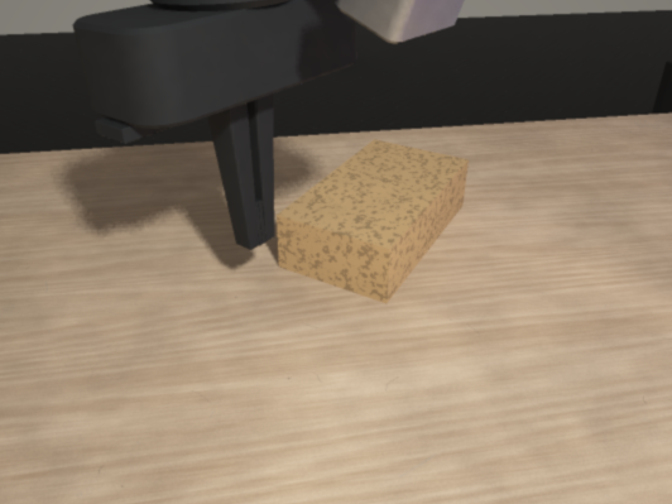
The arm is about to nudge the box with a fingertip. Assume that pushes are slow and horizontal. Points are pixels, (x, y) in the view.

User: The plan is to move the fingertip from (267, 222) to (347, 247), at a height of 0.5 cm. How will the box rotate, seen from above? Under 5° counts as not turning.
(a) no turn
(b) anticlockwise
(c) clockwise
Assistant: b
